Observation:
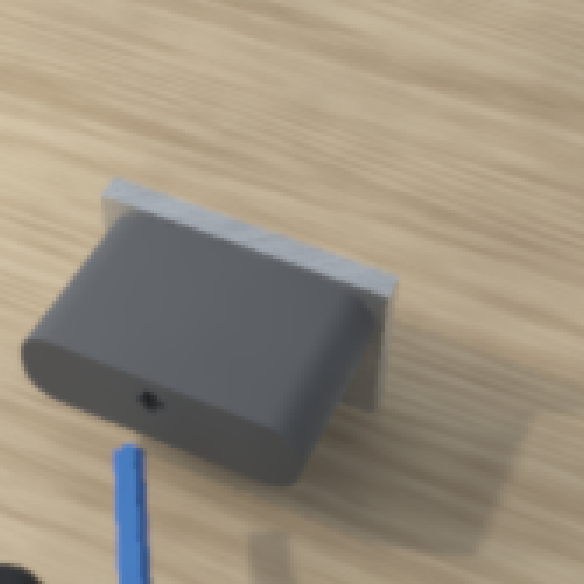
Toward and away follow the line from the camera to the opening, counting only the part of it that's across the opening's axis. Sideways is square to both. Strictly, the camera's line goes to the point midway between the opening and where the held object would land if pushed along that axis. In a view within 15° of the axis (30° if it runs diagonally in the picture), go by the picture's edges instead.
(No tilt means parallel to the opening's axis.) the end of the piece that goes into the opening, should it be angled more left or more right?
right
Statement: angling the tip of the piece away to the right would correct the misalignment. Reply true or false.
true
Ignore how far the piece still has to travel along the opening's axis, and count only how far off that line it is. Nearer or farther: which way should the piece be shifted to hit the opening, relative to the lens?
Nearer
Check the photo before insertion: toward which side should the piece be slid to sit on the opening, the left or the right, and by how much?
The left, 2 mm
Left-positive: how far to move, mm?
2 mm
